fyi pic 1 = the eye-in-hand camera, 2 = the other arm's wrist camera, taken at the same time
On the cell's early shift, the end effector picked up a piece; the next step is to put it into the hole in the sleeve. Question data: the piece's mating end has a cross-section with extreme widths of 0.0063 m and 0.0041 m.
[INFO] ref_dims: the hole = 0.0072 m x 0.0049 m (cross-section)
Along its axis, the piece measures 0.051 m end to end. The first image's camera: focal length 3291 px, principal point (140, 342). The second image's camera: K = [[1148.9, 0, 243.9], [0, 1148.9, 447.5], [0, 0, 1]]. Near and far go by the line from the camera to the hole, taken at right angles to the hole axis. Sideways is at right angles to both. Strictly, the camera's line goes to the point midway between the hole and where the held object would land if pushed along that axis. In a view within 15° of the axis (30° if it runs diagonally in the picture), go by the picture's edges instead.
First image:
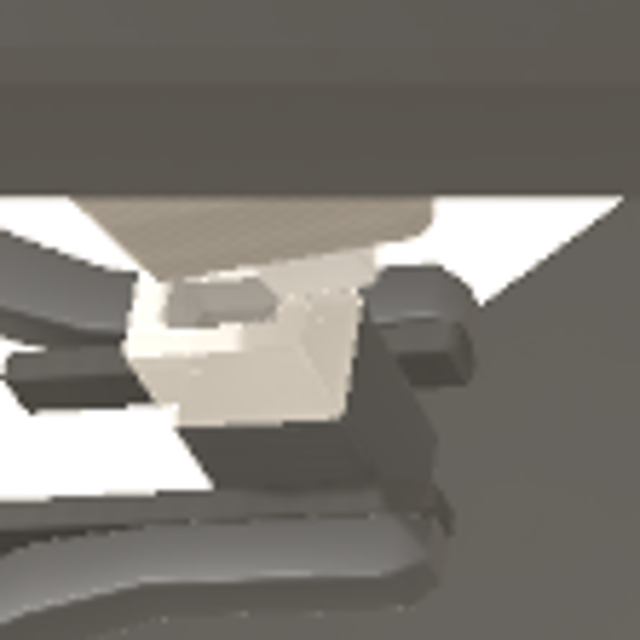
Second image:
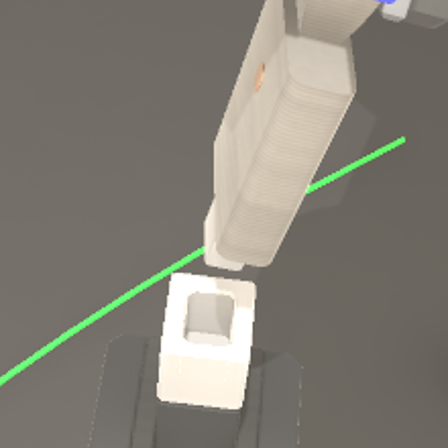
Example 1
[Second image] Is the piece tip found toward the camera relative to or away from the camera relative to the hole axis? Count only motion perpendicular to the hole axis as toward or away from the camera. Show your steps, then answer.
The second image: leading end at (222, 247), hole at (209, 316)
The first image: leading end at (327, 261), hole at (222, 289)
Let g be the gap along the axis, d the offset away from the second image's camera, and s the offset to the right in the second image
s ≈ 0.5 mm
In the second image it looks 7.3 mm out along the axis: 0.67 g + 0.74 d = 7.3
In the first image it looks -1.8 mm out along the axis: 0.66 g - 0.43 d - 0.62 s = -1.8
Solving: g = 2.6 mm, d = 7.5 mm
Answer: Away
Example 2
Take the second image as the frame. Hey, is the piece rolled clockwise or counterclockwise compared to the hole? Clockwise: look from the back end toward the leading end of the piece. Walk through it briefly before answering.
Across its leading end, its midline runs from (203, 243) to (240, 250)
Matched to the hole, that would run from (203, 241) to (240, 252)
So it's rolled about 6° counterclockwise
Answer: Counterclockwise
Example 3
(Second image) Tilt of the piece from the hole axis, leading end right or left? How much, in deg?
12 degrees left
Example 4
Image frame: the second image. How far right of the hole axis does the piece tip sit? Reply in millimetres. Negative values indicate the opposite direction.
0.5
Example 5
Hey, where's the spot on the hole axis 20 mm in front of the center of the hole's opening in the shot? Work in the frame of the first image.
(95, 80)
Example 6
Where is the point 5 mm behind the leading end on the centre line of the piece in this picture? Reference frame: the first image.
(297, 226)
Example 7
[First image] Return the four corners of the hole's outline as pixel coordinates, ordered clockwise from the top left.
(172, 258), (285, 249), (273, 320), (158, 328)
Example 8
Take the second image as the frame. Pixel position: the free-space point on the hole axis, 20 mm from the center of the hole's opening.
(227, 164)
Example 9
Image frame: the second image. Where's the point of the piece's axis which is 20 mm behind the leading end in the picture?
(285, 96)
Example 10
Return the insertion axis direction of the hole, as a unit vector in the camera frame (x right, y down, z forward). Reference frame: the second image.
[-0.10, 0.58, 0.81]
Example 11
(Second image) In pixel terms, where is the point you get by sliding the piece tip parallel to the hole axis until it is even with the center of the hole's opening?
(220, 264)
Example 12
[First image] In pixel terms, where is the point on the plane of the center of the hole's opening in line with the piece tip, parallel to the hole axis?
(341, 287)
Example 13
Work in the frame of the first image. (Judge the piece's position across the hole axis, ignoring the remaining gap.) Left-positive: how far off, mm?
-6.0 mm
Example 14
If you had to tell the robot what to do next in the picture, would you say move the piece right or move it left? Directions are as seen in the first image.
I'd say move it left.
